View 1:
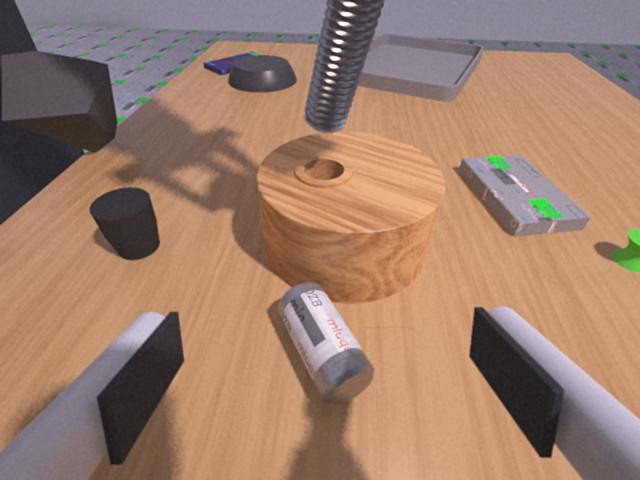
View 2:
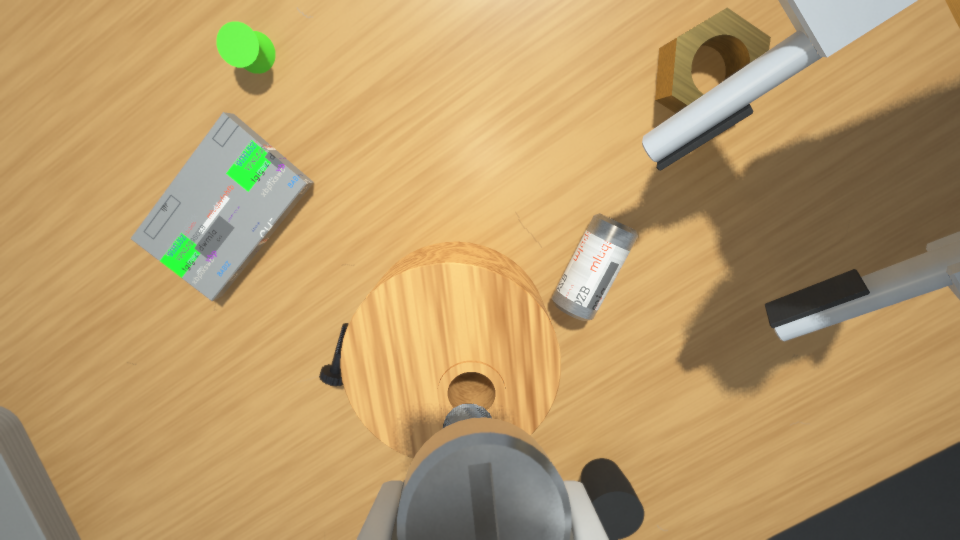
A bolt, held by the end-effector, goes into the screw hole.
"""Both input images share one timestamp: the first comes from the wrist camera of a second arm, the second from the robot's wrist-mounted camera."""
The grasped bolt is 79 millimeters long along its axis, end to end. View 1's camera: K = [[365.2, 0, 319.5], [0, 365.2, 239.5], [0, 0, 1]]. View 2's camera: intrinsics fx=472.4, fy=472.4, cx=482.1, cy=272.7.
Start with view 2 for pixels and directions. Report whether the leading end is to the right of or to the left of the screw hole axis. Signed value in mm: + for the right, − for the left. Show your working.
Leading end at (468, 428), screw hole at (471, 393)
Gap along the axis ≈ 25.4 mm
Pushed straight in, it lands at (470, 395)
Its miss has a component of 1.4 px to the left
Scale that way ≈ 2.33 px/mm
Offset = 1.4 / 2.33 = 0.6 mm
So: -0.6
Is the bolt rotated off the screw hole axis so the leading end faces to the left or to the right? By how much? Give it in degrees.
Left, 4°
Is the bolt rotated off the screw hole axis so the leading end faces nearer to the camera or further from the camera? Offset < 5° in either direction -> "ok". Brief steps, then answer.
If it were straight, the bolt would be seen about 33° from end-on
It's seen about 15° from end-on
Its back end leans 33 - 15 = 18° nearer to the camera, so its leading end points further from the camera
So: Further
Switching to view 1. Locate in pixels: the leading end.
(324, 119)
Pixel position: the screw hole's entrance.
(323, 169)
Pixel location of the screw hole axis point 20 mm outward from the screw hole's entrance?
(324, 131)
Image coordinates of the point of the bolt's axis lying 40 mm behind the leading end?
(347, 32)
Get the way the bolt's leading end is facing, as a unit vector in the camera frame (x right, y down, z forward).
[-0.20, 0.54, 0.82]
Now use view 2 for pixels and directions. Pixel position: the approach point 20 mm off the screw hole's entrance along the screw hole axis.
(470, 419)
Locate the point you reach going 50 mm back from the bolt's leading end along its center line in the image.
(477, 476)
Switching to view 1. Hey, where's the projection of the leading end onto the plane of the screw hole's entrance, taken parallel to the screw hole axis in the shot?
(323, 168)
